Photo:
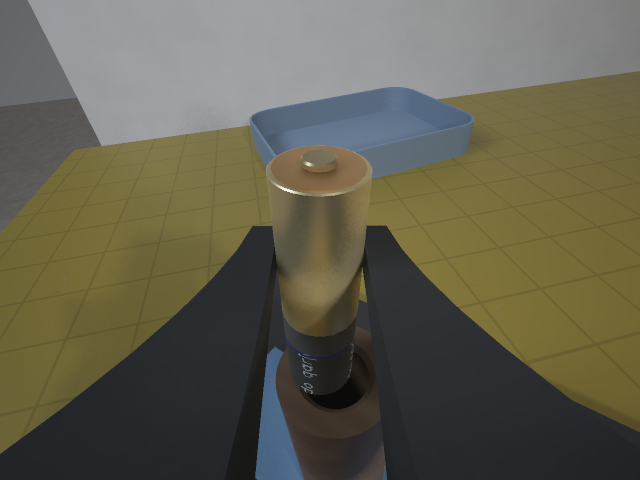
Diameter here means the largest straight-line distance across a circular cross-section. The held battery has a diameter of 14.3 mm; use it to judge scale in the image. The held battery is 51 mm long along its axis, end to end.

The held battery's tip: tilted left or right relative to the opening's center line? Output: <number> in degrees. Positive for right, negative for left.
-4
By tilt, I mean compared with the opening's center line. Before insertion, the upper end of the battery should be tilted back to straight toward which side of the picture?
Left
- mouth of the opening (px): (335,372)
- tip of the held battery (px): (320,365)
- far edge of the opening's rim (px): (332,343)
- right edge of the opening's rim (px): (368,368)
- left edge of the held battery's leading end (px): (289,367)
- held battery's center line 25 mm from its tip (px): (320,291)
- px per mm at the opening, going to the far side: 3.9
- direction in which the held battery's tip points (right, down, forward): [-0.01, 0.77, 0.63]
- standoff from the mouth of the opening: 5 mm
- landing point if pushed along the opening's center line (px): (321,376)
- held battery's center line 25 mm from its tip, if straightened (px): (311,291)
